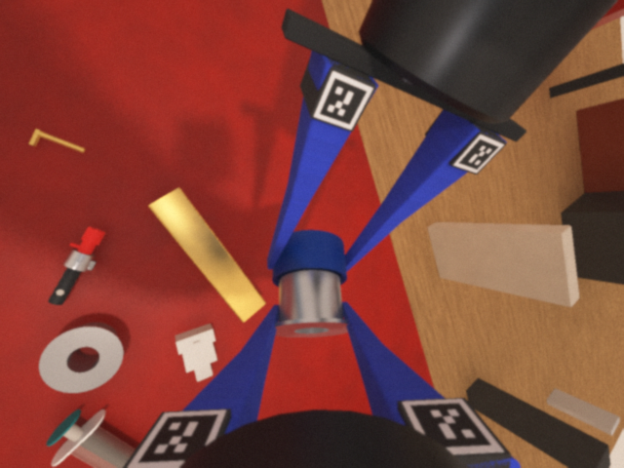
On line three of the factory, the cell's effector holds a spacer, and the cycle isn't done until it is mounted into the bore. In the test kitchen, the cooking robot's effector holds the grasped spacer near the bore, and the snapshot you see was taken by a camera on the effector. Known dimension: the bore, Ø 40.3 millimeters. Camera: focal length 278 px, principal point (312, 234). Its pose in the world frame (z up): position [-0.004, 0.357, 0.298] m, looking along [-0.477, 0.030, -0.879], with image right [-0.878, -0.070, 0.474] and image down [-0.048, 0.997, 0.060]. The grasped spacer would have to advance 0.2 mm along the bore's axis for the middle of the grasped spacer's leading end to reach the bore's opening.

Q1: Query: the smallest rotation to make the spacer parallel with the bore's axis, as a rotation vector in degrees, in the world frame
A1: [0, 0, 0]
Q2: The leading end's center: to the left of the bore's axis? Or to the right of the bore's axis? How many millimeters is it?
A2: 0 mm
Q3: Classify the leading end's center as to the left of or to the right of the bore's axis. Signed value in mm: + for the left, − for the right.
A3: 0
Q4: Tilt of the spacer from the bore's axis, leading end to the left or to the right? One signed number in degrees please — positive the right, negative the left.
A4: -0.2
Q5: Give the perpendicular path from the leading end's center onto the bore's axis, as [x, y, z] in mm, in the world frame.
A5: [-0.1, 0.0, 0.0]
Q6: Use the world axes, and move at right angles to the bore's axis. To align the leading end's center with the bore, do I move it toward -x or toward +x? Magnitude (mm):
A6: 0 mm
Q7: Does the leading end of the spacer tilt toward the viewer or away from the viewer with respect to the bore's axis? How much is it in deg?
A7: 0.0 degrees
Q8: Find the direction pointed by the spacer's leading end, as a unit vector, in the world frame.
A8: [-0.15, -0.86, -0.49]
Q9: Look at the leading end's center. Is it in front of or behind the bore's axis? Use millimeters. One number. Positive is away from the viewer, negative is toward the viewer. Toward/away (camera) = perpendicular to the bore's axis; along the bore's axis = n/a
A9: 0
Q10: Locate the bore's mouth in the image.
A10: (309, 280)
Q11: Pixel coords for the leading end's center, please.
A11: (309, 281)
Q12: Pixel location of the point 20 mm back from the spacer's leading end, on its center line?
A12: (310, 313)
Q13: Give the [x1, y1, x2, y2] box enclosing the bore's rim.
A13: [278, 269, 341, 290]
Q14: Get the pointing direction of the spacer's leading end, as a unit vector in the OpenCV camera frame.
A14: [-0.04, -0.88, 0.47]
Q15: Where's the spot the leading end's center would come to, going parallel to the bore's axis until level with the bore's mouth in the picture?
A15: (309, 280)
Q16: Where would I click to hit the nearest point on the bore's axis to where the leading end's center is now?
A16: (309, 281)
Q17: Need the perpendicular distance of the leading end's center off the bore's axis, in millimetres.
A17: 0
